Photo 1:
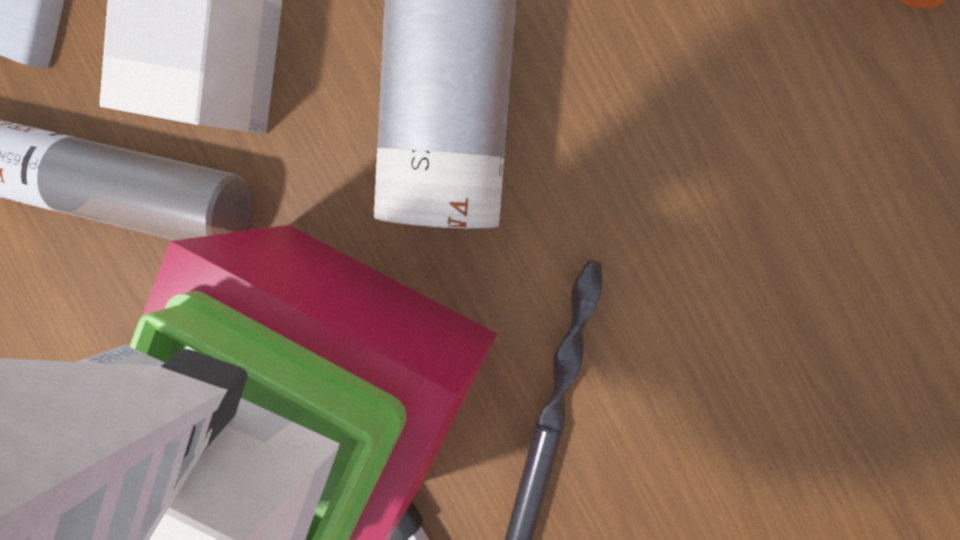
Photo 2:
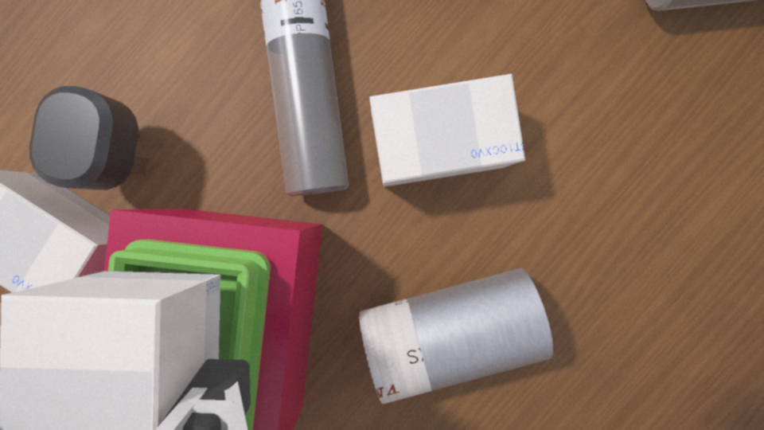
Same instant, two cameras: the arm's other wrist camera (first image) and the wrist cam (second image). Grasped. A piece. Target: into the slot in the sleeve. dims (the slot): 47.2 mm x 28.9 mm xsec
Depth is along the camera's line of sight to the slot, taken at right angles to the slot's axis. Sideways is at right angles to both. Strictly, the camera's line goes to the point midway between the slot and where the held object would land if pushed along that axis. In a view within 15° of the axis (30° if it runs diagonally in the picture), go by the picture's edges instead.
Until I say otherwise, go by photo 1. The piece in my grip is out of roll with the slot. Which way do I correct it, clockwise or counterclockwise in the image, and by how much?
Clockwise, by 5°.

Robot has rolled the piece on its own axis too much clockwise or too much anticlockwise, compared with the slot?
anticlockwise
